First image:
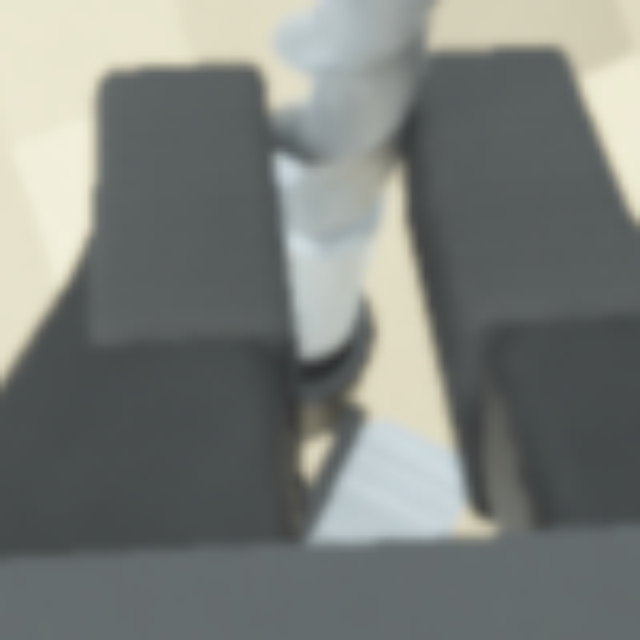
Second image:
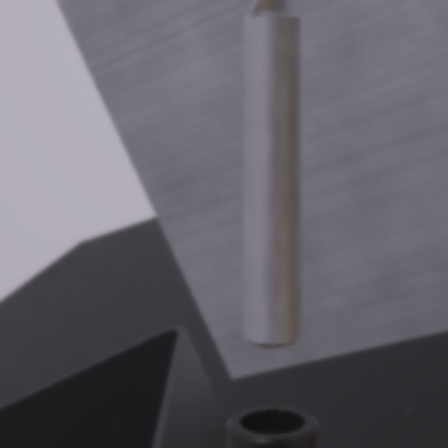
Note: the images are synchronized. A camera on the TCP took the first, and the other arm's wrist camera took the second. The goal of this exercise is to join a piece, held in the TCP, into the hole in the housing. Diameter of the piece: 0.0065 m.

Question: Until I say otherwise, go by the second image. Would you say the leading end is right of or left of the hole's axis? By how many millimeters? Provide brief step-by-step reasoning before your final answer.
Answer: Leading end at [272, 341], hole at [272, 421]
Gap along the axis ≈ 8.8 mm
Pushed straight in, it lands at [272, 421]
Its miss has a component of 0.3 px left
Scale that way ≈ 9.0 px/mm
Offset = 0.3 / 9.0 = 0.0 mm
Answer: 0.0 mm
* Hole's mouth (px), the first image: [301, 329]
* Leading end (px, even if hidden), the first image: [304, 307]
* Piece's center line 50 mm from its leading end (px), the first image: [334, 135]
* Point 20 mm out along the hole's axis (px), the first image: [310, 279]
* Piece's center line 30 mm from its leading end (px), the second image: [272, 69]
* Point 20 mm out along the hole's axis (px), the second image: [272, 238]
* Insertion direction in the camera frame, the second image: [0.00, 1.00, -0.04]
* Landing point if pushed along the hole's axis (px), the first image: [301, 328]
